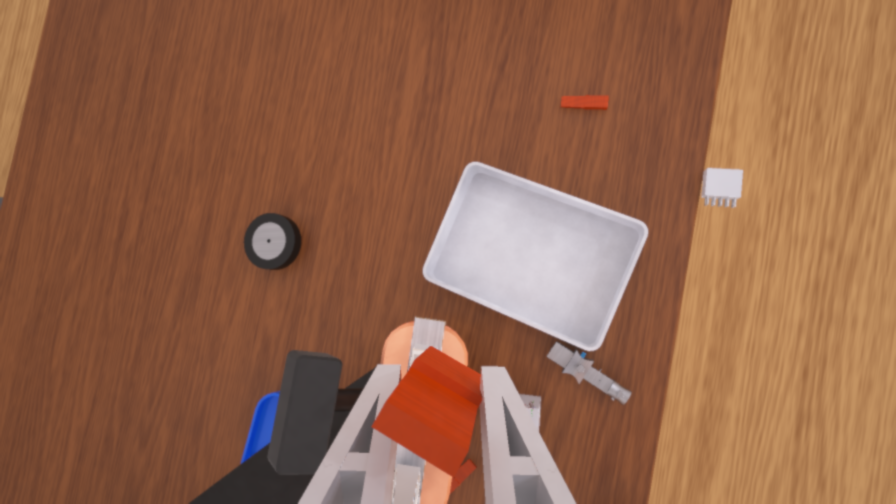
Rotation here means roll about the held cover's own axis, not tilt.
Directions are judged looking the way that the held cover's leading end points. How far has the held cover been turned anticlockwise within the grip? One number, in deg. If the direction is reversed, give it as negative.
-28
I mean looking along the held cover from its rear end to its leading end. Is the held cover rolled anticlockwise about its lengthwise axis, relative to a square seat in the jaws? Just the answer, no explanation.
No
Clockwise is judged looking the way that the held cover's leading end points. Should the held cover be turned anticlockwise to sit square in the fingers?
Yes
